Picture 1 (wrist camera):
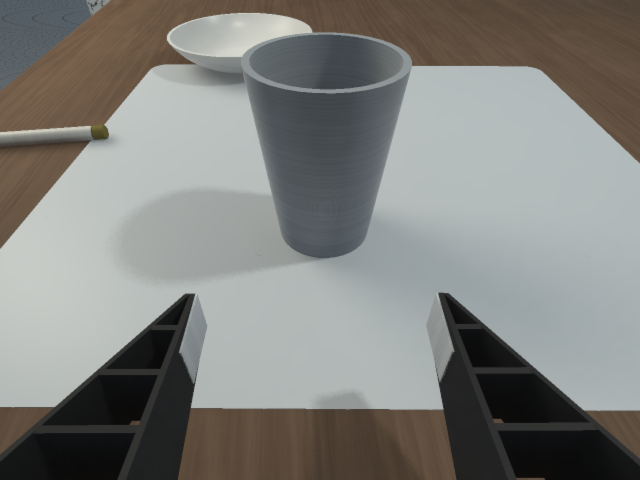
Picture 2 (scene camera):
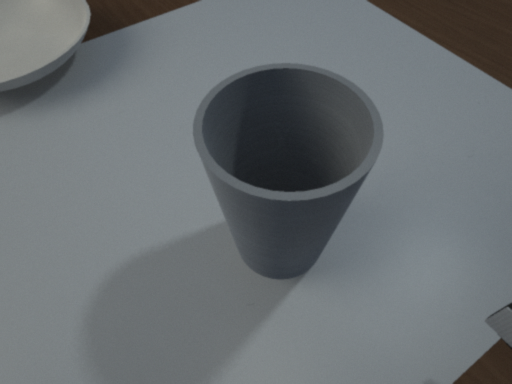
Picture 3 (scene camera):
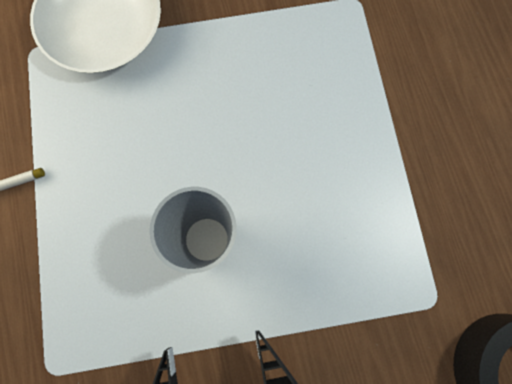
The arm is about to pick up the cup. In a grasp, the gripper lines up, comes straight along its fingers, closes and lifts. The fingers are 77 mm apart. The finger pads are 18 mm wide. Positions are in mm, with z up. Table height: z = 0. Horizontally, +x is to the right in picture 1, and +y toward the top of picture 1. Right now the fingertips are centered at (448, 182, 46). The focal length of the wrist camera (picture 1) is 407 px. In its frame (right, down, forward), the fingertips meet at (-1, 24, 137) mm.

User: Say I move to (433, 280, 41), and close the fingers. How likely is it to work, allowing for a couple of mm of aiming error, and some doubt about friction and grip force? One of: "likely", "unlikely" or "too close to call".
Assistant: unlikely

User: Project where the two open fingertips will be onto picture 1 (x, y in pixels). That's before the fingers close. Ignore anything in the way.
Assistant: (215, 163) and (363, 163)
